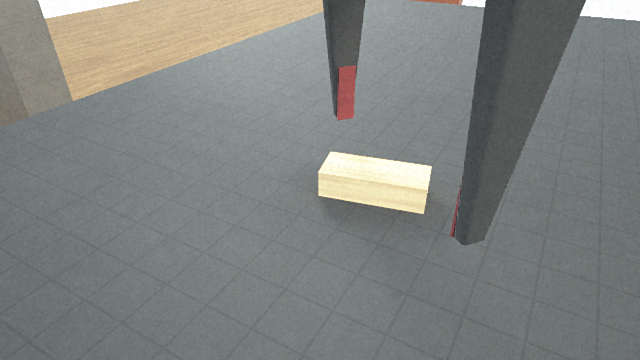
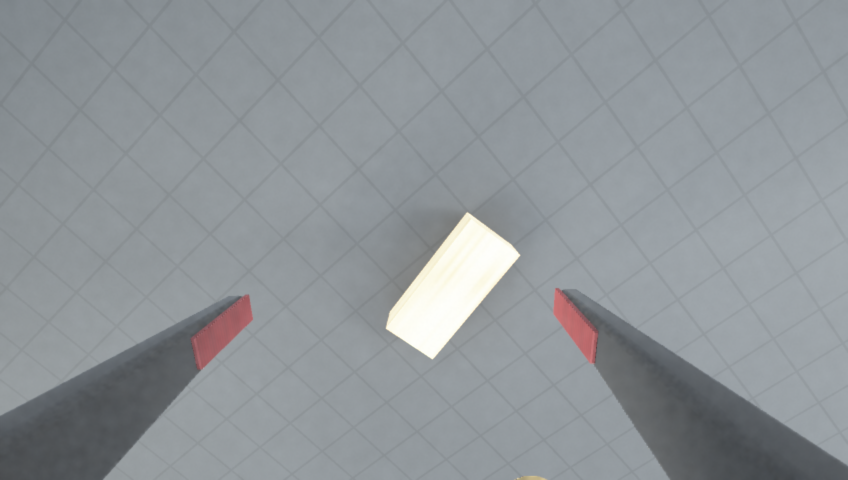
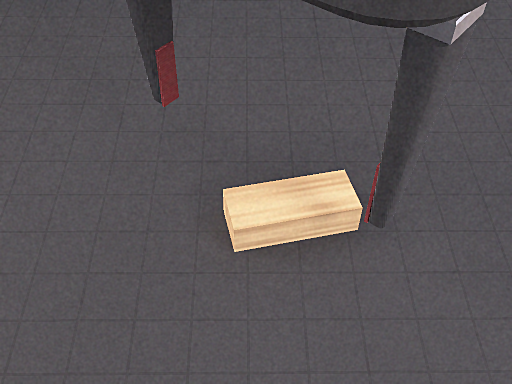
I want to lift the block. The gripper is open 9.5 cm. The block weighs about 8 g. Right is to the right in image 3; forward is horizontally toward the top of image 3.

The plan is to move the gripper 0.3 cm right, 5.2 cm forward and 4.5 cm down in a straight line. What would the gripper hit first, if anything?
The block
